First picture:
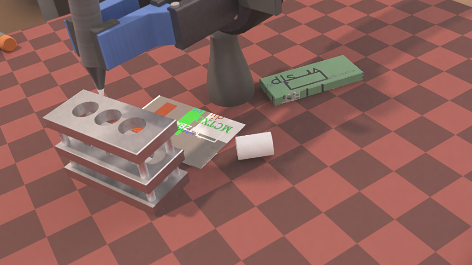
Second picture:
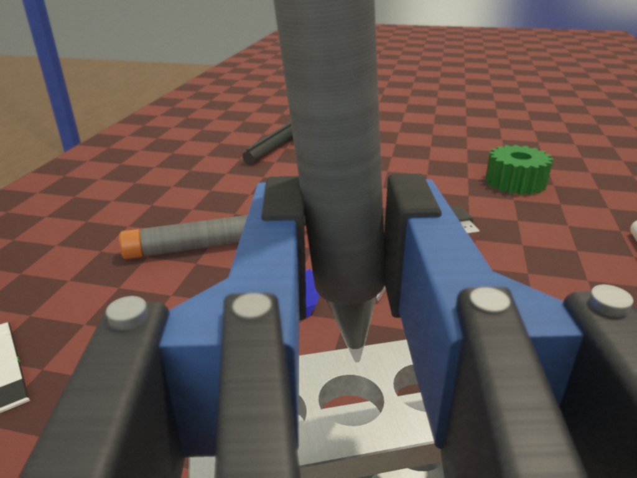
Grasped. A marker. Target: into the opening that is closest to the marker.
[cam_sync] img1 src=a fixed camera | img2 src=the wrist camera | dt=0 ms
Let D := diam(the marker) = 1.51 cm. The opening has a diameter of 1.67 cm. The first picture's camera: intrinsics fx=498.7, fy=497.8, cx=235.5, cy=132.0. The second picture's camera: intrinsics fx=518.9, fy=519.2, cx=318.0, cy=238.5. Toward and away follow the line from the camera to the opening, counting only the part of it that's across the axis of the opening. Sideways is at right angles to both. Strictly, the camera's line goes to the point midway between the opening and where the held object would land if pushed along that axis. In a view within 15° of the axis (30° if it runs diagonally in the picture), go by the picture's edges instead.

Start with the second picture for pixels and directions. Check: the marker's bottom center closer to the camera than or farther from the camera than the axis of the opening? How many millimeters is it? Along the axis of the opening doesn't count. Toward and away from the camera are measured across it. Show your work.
The second picture: bottom at (357, 360), opening at (351, 399)
The first picture: bottom at (102, 96), opening at (108, 117)
Let g be the gap along the axis, d the offset away from the second picture's camera, and s the offset to the right in the second picture
s ≈ 1.1 mm
In the second picture it looks 8.9 mm out along the axis: 0.67 g + 0.75 d = 8.9
In the first picture it looks 12.8 mm out along the axis: 0.84 g - 0.18 d + 0.52 s = 12.8
Solving: g = 14.4 mm, d = -1.0 mm
Answer: closer, 1.0 mm
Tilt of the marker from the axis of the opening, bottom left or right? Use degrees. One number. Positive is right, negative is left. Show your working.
Bottom at (357, 360)
50 mm back along its center line: (340, 173)
If it were straight, that would be at (365, 164)
The difference has a component of 24.5 px left
At about 5.41 px/mm, that's 24.5 / 5.41 = 4.5 mm
Its upper end leans asin(4.5 / 50) = 5° that way, so its bottom points right
Answer: 5
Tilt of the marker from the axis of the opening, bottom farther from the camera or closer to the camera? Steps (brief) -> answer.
Bottom at (357, 360)
50 mm back along its center line: (340, 173)
If it were straight, that would be at (365, 164)
The difference has a component of 8.4 px closer to the camera
At about 2.17 px/mm, that's 8.4 / 2.17 = 3.9 mm
Its upper end leans asin(3.9 / 50) = 4° that way, so its bottom points farther from the camera
Answer: farther
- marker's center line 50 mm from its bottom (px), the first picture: (87, 18)
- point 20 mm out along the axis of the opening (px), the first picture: (99, 89)
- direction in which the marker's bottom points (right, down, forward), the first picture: [-0.01, 0.77, 0.63]
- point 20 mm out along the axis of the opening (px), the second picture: (353, 339)
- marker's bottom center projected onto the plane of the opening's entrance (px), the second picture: (355, 402)
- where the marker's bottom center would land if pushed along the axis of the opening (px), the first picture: (108, 115)
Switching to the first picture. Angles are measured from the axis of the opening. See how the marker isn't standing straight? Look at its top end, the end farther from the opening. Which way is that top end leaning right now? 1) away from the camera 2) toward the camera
2
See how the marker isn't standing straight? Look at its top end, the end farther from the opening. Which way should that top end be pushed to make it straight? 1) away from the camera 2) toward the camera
1
